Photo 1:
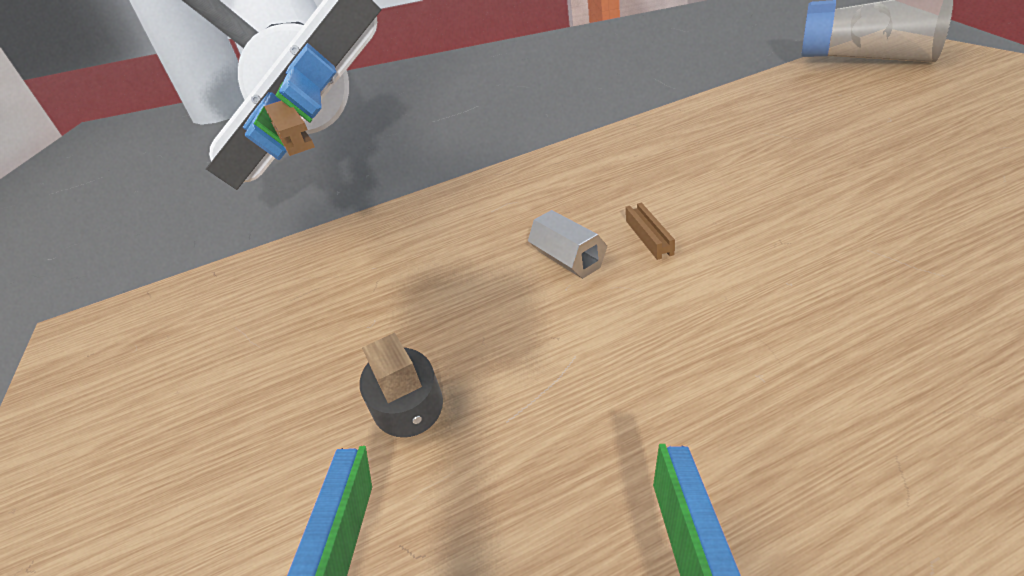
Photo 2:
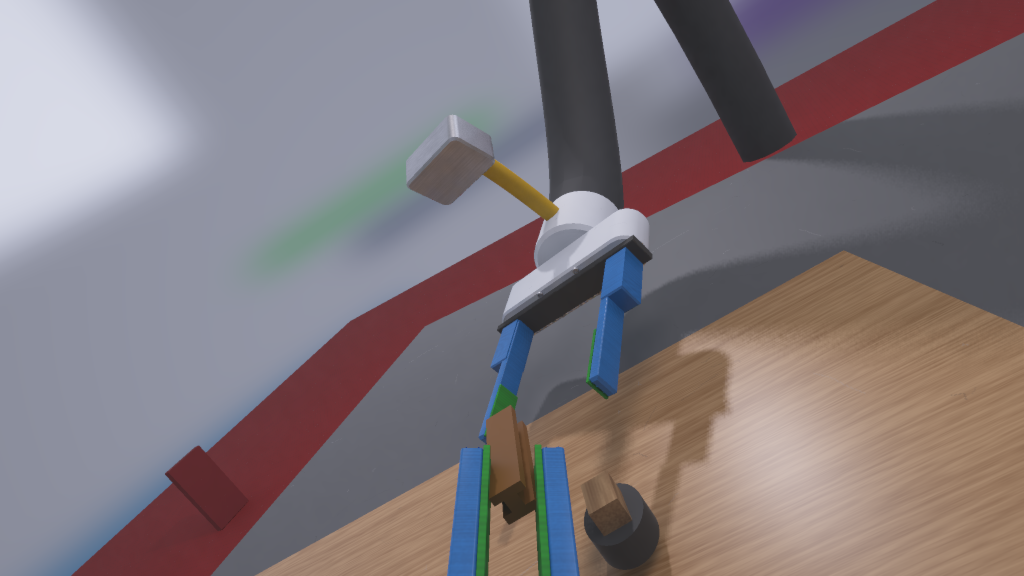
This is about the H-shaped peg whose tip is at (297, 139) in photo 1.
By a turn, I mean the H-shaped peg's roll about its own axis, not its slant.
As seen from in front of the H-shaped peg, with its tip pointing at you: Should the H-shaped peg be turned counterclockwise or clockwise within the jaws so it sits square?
Counterclockwise
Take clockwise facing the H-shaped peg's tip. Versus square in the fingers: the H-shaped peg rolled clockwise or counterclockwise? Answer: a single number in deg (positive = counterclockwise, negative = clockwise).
-32
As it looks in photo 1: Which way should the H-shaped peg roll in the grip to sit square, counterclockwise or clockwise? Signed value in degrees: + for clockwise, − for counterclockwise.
-32
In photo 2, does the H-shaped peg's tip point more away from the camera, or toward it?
Away
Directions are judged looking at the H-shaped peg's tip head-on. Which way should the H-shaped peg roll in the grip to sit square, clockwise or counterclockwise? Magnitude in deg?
Counterclockwise, 32°
